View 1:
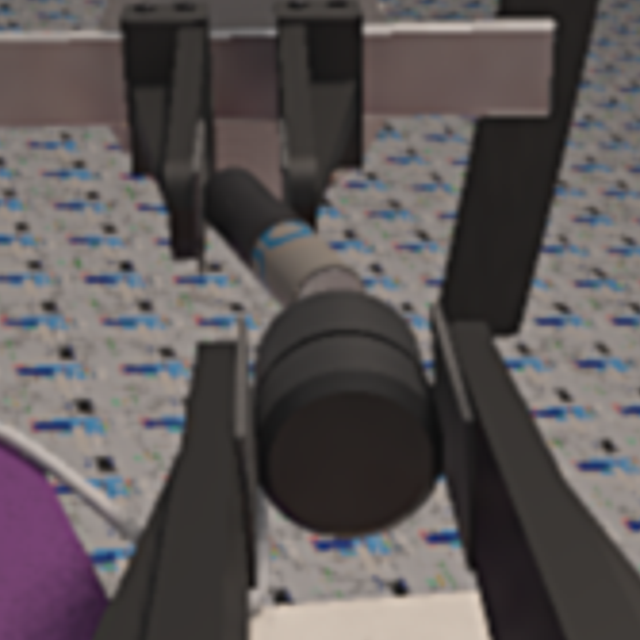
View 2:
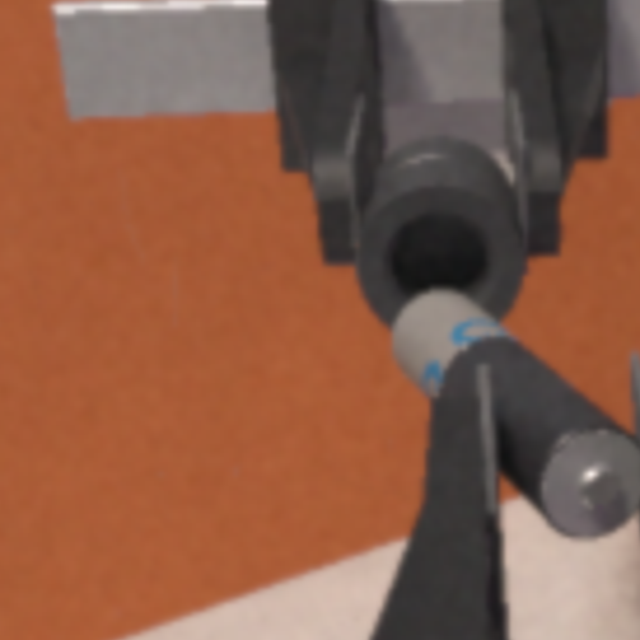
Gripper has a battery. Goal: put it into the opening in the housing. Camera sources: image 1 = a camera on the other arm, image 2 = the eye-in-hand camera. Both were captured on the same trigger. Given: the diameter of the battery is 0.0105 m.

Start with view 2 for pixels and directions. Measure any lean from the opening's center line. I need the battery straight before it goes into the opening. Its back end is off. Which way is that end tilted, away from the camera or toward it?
Toward the camera.
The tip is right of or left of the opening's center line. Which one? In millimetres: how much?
Left, 0.2 mm
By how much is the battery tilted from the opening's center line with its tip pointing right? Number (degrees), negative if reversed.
-18
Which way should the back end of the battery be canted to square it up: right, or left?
It should be canted left.
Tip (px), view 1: [330, 303]
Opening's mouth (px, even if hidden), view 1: [338, 368]
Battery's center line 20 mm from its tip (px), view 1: [280, 251]
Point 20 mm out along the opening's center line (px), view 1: [329, 306]
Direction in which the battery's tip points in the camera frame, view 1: [0.36, 0.46, -0.81]
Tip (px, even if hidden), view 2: [438, 338]
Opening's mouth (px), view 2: [440, 267]
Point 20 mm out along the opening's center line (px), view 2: [440, 327]
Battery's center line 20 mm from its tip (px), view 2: [500, 396]
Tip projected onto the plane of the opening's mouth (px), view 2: [439, 271]
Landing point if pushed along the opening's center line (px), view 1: [340, 372]
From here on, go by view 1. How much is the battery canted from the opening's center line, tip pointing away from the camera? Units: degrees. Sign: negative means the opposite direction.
4
